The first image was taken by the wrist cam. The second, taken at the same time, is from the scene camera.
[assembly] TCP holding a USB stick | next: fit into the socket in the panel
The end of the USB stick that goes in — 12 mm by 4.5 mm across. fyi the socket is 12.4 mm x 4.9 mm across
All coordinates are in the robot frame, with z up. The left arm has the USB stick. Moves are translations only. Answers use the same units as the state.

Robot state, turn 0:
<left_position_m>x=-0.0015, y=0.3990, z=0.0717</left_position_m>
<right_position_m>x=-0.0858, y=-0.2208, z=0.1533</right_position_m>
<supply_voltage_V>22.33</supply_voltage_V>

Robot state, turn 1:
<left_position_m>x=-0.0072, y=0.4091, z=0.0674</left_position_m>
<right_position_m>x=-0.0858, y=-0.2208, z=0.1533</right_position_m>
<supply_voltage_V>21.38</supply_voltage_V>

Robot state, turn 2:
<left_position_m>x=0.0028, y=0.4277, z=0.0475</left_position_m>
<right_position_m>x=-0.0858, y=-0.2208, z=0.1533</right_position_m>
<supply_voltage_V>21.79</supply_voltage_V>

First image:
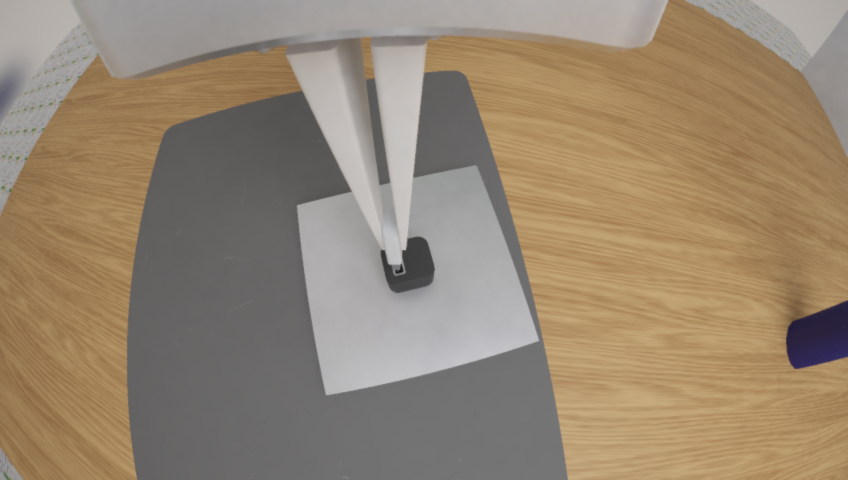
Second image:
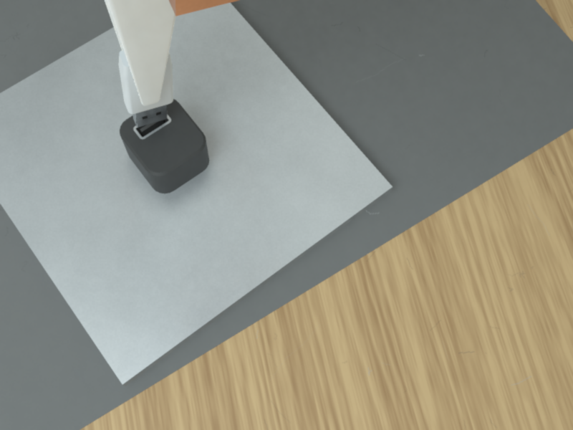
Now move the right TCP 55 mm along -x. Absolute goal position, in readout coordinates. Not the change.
x=-0.1408, y=-0.2208, z=0.1533
